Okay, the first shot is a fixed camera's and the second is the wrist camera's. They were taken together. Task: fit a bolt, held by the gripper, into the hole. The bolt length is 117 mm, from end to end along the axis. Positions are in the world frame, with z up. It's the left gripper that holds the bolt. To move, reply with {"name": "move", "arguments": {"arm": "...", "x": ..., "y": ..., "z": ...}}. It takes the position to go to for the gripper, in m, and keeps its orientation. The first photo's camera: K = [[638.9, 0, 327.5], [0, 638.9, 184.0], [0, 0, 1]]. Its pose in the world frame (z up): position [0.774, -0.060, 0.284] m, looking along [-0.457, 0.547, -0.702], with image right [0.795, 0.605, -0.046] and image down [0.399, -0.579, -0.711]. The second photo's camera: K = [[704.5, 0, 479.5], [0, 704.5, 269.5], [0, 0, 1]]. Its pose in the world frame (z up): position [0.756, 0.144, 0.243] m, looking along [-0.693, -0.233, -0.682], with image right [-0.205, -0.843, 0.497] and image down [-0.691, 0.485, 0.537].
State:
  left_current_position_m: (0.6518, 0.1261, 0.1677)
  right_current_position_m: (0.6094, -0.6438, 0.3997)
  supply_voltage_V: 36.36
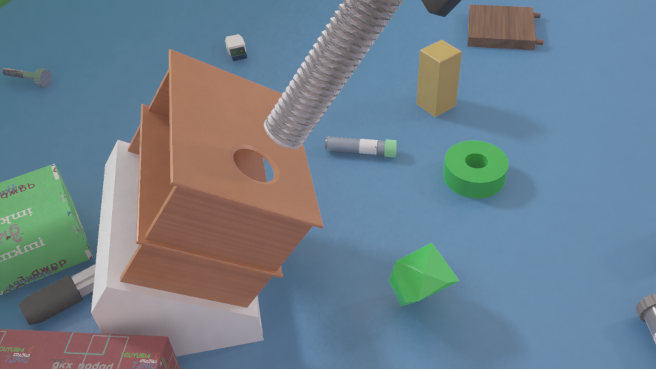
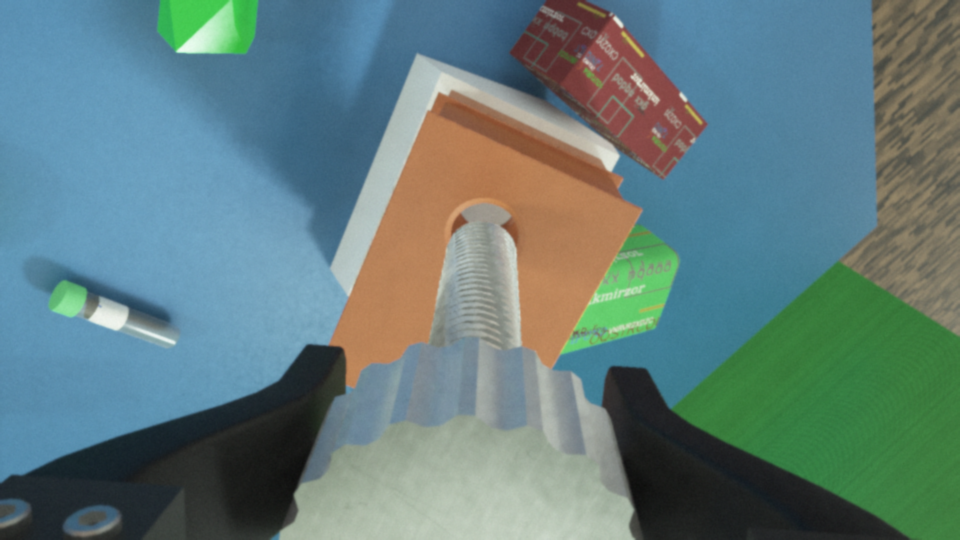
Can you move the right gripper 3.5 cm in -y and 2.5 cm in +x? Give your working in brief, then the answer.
Now at (0.6094, -0.6438, 0.3997)
Move by (0.0250, -0.0350, 0.0000)
x: 0.6094 + 0.0250 = 0.6344
y: -0.6438 - 0.0350 = -0.6788
z: 0.3997 + 0.0000 = 0.3997
So: {"name": "move", "arguments": {"arm": "right", "x": 0.6344, "y": -0.6788, "z": 0.3997}}
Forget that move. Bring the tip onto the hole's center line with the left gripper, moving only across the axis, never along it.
{"name": "move", "arguments": {"arm": "left", "x": 0.6489, "y": 0.1269, "z": 0.1686}}
